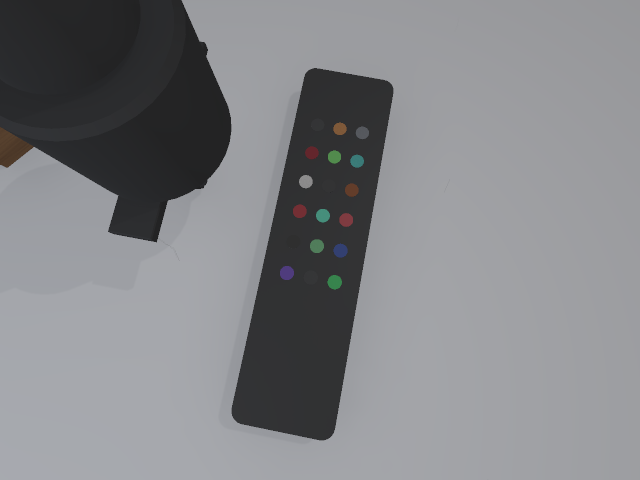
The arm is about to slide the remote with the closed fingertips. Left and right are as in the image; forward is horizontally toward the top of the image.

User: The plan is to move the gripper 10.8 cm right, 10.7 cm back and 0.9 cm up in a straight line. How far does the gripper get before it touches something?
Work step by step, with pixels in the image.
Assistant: Path of the gripper's tip: (197, 176) to (403, 383)
Height above the table: 0.7 cm to 1.5 cm
After 5.2 cm, a finger hits the remote at (266, 249).
Answer: About 5.2 cm
